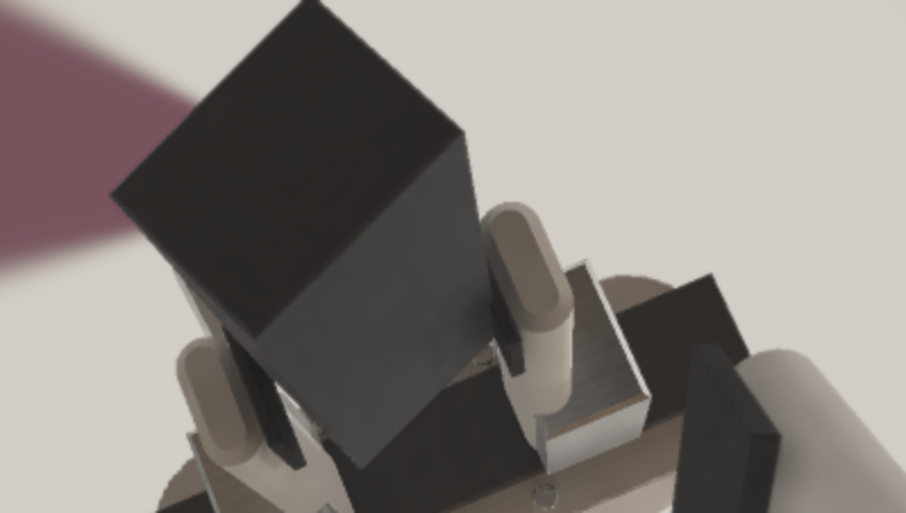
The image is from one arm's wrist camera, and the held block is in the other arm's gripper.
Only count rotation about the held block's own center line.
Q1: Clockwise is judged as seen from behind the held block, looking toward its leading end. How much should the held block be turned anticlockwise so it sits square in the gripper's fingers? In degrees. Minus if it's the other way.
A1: 22
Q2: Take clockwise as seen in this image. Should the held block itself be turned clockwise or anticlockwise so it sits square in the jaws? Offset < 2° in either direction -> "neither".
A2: clockwise
